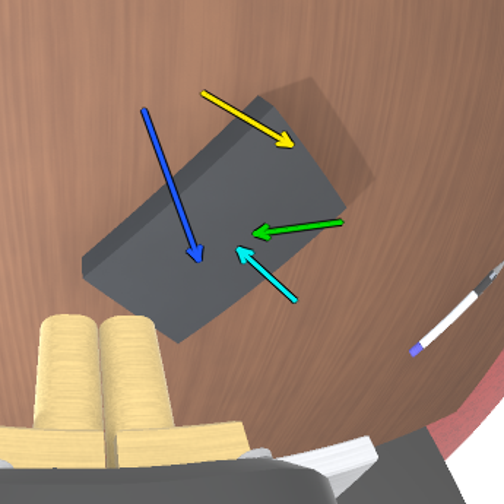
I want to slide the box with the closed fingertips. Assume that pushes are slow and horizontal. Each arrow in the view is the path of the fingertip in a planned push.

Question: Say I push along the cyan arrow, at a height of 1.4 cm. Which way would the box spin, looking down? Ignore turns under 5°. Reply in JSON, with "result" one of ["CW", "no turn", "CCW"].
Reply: {"result": "no turn"}
